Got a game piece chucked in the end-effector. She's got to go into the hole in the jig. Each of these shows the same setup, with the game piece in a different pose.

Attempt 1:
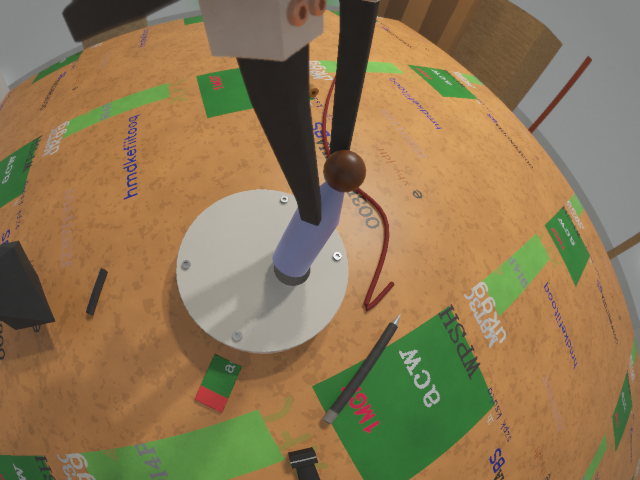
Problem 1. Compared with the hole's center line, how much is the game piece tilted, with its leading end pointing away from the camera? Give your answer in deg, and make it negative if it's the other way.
-26.7
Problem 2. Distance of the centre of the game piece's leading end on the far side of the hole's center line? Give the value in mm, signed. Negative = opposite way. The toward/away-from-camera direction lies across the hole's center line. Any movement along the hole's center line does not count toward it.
0.1
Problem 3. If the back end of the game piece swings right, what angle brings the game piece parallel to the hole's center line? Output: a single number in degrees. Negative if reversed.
-12.4

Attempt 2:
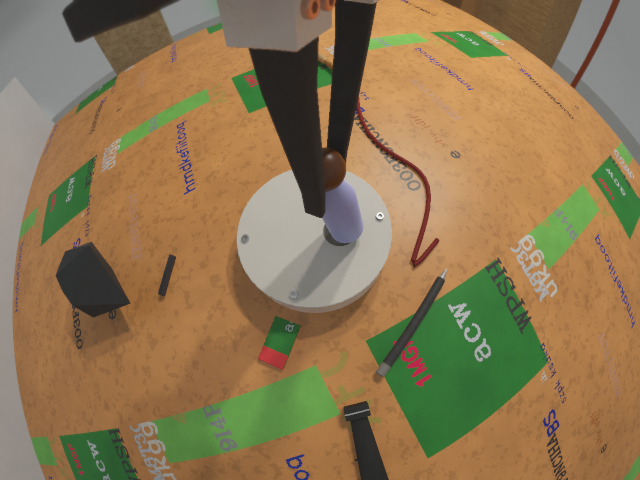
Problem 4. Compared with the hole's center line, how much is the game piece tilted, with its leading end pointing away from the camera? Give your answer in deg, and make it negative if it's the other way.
2.0
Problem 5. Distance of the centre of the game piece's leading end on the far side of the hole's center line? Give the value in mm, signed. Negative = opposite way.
-0.5
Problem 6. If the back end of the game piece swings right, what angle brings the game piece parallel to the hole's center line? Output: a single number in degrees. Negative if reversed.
10.0

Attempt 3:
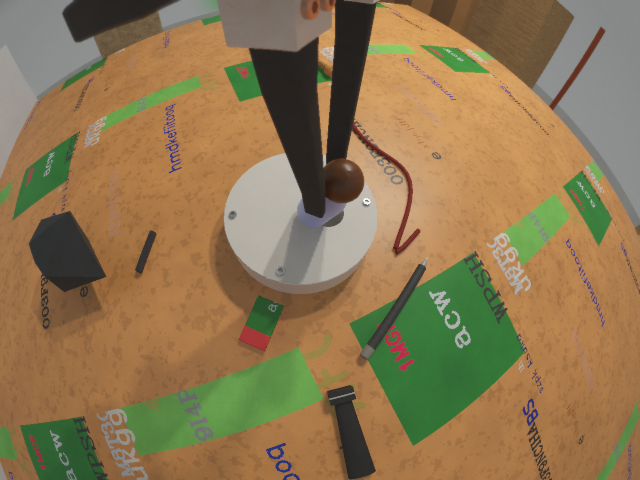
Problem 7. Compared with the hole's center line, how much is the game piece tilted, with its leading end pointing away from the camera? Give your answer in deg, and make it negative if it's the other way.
17.8
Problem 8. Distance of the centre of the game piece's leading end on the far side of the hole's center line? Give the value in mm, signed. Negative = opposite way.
-3.3
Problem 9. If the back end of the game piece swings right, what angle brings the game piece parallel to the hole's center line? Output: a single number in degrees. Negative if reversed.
-11.2

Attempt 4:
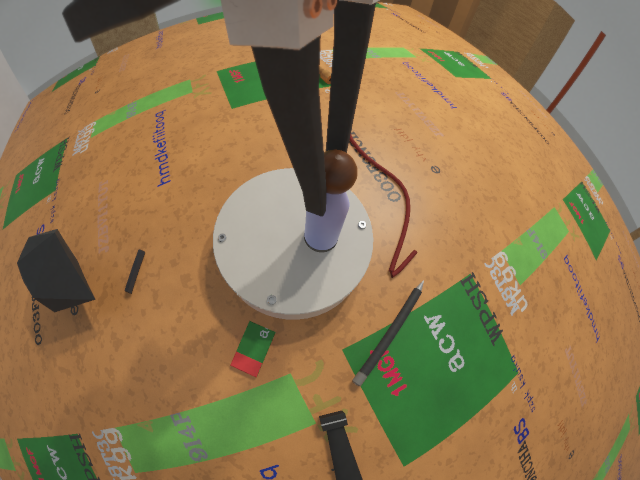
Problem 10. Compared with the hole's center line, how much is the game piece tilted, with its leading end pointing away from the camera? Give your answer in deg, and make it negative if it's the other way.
0.0
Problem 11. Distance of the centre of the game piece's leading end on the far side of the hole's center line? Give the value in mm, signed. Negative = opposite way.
0.0
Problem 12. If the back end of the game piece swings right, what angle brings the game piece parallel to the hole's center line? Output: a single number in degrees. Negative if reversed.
0.0

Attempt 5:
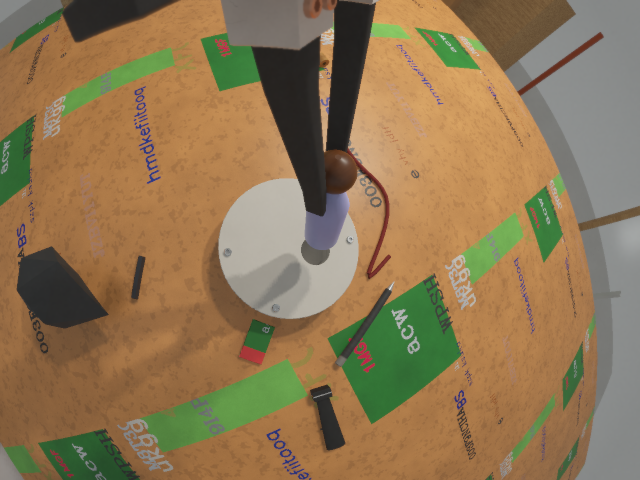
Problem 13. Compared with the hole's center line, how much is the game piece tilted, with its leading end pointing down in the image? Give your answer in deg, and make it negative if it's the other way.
13.8
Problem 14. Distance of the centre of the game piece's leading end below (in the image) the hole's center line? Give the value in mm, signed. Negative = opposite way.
-6.1
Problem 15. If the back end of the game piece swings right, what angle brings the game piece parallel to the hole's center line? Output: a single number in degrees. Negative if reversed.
9.8

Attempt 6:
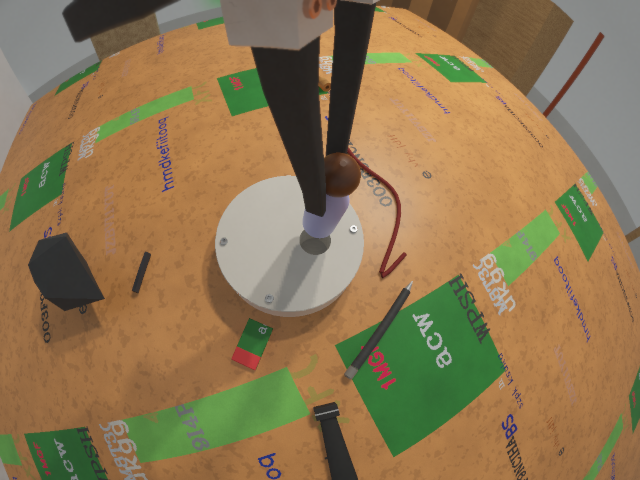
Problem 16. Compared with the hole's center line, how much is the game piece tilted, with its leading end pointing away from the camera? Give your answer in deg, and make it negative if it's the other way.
8.5
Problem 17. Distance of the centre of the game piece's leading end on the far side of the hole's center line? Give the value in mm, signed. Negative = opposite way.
5.7
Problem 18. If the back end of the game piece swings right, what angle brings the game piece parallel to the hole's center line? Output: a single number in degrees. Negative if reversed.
-4.2

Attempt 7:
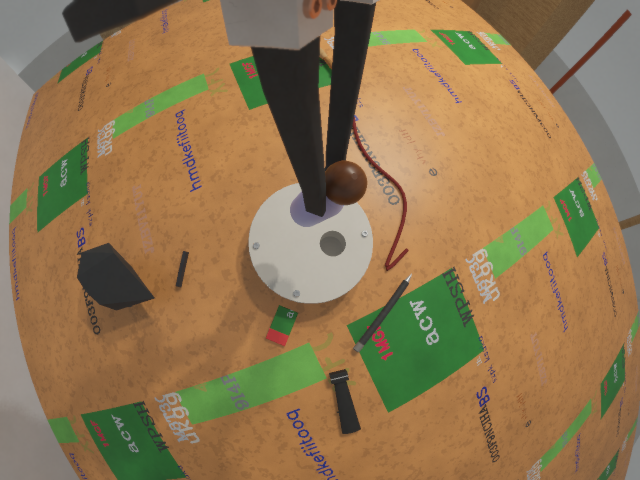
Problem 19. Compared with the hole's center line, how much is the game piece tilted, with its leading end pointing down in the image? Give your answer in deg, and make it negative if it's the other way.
-6.8
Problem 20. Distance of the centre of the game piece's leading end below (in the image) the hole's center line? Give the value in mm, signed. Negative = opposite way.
-11.4
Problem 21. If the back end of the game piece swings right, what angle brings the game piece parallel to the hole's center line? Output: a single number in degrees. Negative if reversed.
-14.8

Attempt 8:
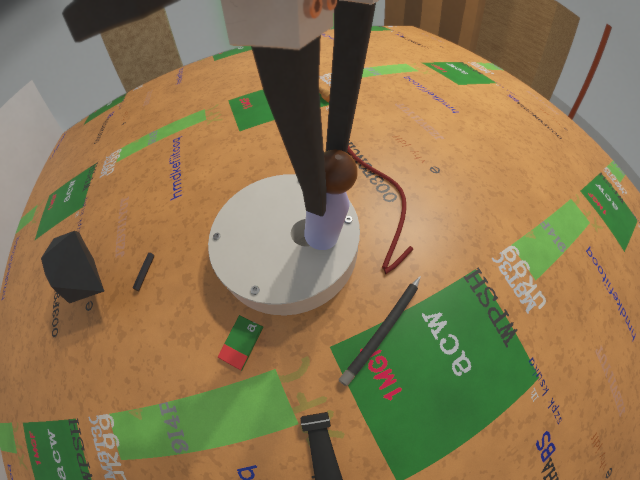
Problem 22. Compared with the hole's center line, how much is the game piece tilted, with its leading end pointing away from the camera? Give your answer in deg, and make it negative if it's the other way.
8.5
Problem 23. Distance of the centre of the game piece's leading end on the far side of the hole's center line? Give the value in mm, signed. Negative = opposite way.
-7.2
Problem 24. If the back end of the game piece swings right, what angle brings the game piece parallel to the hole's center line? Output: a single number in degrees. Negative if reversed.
-7.2
